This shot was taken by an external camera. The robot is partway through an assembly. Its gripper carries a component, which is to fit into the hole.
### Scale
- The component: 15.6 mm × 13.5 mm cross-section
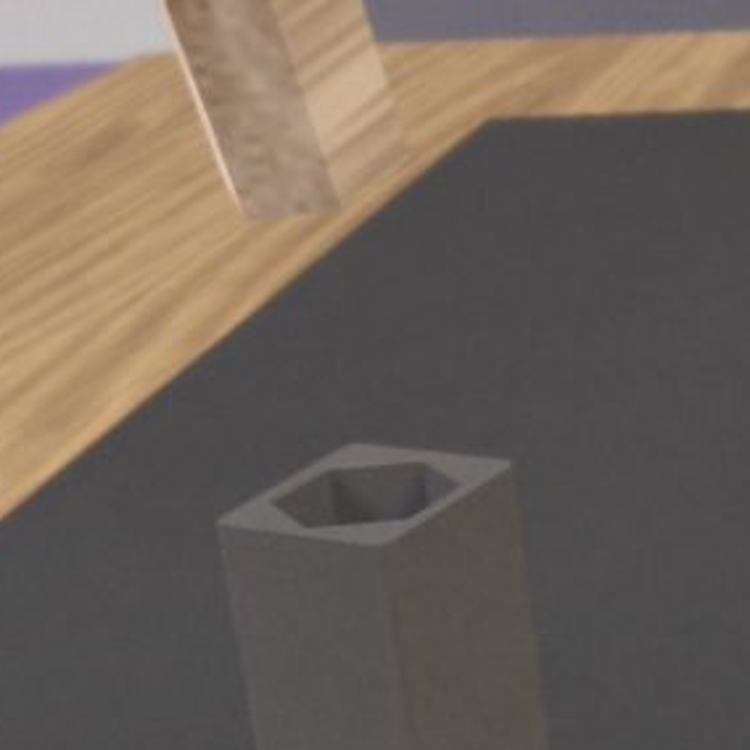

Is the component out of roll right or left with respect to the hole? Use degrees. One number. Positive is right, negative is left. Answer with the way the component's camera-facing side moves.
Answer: -12
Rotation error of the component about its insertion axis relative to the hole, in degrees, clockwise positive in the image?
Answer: +12
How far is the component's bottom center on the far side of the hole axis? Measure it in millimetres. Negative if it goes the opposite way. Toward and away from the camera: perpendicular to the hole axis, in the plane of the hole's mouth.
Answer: -0.1
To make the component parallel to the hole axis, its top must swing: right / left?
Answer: right
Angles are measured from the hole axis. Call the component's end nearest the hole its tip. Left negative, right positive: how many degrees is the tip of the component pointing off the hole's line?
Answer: 10°
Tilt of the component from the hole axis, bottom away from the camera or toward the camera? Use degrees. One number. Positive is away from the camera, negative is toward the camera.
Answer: 14
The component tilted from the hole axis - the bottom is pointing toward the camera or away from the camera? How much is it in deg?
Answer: 14° away
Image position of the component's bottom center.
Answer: [316, 168]
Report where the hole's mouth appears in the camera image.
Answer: [366, 491]
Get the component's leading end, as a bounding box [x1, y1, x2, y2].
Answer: [226, 118, 407, 219]
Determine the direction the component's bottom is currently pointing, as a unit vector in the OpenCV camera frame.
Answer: [0.22, 0.74, 0.64]
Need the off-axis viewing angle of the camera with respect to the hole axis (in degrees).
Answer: 70
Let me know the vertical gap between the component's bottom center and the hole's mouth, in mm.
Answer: 26.8
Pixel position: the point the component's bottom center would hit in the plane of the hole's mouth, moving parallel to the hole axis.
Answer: [366, 492]
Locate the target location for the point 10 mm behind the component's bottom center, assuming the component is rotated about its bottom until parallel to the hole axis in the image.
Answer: [296, 37]
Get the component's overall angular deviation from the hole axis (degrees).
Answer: 17
